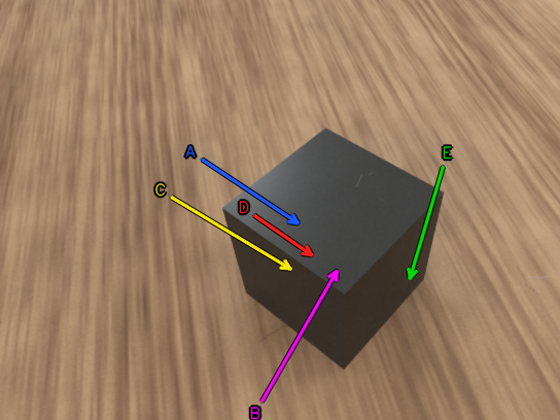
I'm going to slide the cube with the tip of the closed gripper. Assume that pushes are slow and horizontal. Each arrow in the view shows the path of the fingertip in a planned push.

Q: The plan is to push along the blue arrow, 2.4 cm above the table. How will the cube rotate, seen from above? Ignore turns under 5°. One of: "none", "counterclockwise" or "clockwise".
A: none
